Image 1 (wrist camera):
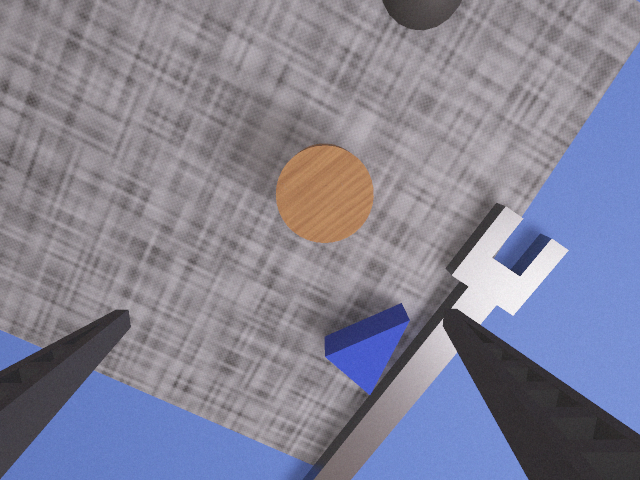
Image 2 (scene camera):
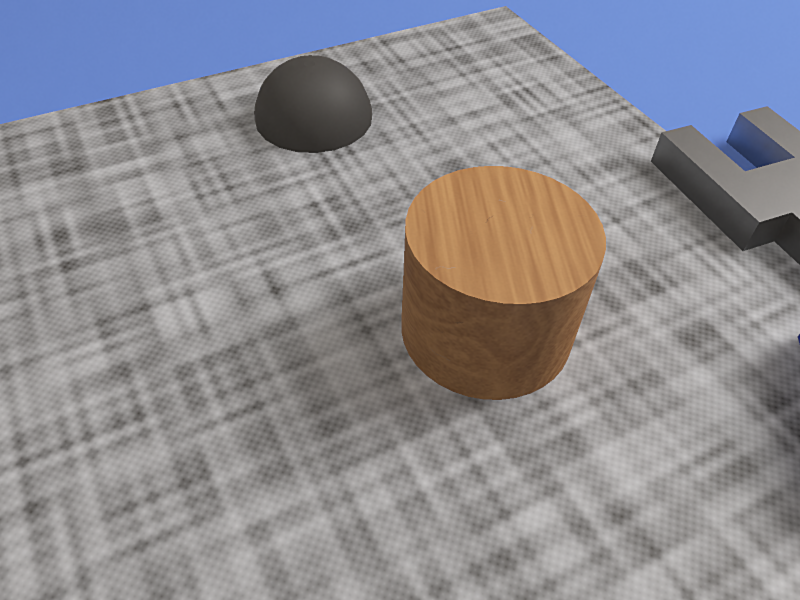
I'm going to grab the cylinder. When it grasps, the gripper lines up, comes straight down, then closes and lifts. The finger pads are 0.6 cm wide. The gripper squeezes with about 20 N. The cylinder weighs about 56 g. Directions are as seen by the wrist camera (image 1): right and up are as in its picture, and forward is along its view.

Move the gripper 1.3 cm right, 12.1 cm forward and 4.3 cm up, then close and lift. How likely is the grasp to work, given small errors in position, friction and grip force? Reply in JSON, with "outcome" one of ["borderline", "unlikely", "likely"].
{"outcome": "likely"}

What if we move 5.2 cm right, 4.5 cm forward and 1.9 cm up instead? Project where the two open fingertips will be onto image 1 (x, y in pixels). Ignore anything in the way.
(313, 249) and (540, 248)

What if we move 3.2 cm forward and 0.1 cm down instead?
(170, 305) and (416, 304)
